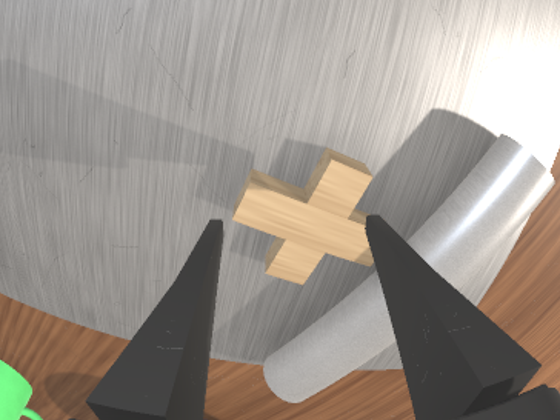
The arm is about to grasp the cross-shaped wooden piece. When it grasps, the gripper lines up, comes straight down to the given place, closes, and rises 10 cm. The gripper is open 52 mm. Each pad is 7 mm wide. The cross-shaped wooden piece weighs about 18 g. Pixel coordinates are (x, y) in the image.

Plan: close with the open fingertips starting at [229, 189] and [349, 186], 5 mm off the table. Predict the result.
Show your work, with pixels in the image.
Way in: a finger hits the cross-shaped wooden piece at [361, 196].
Answer: A finger hits the cross-shaped wooden piece on the way in.
